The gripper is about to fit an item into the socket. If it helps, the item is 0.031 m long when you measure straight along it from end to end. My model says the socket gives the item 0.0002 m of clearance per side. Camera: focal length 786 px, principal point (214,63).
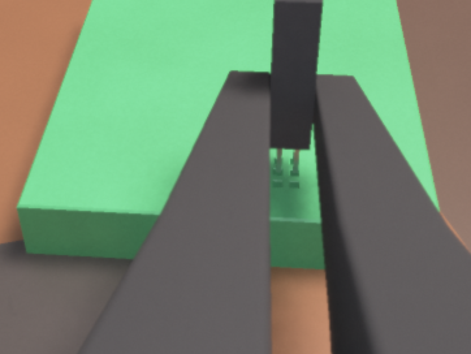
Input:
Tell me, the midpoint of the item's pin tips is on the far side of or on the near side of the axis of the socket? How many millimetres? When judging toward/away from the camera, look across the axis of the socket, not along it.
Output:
0 mm

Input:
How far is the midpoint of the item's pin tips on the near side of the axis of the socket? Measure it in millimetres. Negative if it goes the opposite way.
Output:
0

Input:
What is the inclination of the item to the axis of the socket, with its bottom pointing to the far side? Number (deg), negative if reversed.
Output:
0
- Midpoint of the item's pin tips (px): (286,159)
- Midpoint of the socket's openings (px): (286,172)
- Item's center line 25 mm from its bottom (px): (295,23)
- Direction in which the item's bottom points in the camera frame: [0.01, 0.80, 0.60]
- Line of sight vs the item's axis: 46°
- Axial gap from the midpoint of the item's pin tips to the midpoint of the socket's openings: 3 mm
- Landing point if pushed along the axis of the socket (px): (286,171)
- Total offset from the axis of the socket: 0 mm
